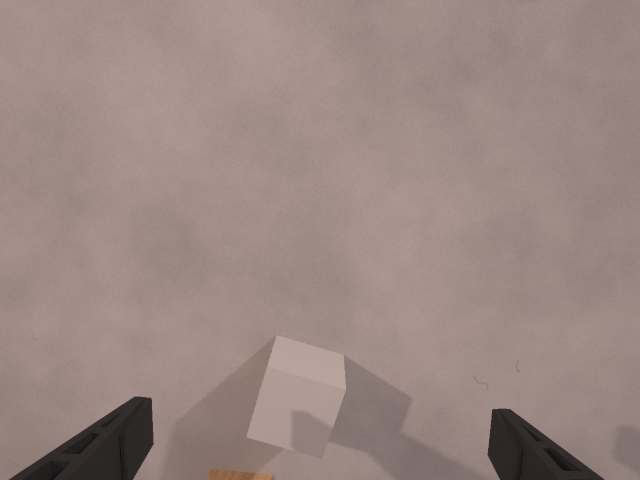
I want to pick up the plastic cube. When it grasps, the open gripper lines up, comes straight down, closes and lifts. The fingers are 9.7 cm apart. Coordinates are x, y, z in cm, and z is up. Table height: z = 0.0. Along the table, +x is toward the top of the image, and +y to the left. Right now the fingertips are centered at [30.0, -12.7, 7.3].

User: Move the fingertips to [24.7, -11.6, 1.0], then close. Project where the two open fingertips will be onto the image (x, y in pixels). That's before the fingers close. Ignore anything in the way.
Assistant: [188, 450] and [409, 457]

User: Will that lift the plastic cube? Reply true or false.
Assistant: false

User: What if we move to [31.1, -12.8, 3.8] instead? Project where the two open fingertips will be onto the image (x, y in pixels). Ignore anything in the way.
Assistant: [190, 337] and [463, 345]

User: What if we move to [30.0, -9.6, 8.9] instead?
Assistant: [15, 454] and [391, 466]
